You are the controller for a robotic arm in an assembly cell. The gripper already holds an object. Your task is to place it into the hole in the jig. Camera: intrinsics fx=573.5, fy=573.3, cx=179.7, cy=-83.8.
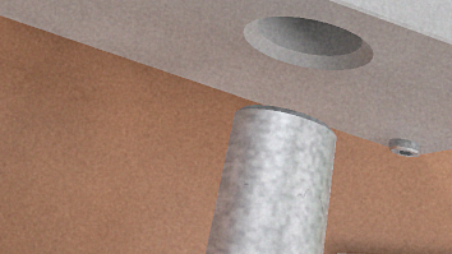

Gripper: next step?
Shift the object 1.2 mm to the right and 5.7 mm toward the viewer. Then push it straight in.
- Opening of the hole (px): (306, 45)
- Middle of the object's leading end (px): (285, 121)
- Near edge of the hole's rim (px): (309, 24)
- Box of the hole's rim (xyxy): [254, 21, 360, 66]
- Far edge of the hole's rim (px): (303, 63)
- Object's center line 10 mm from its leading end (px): (271, 203)
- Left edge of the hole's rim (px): (254, 35)
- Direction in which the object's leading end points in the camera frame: [0.26, -0.82, 0.51]
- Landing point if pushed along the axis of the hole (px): (294, 58)
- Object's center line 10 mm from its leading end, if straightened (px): (272, 203)
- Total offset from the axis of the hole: 5.8 mm
